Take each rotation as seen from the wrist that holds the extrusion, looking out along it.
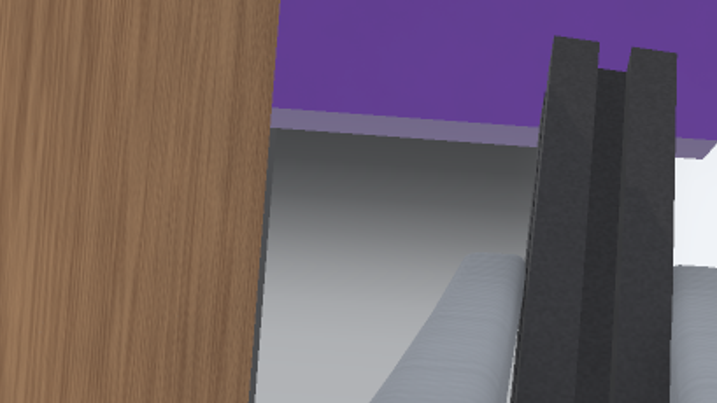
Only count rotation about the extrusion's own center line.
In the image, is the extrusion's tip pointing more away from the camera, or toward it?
away
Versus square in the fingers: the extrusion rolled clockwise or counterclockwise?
clockwise
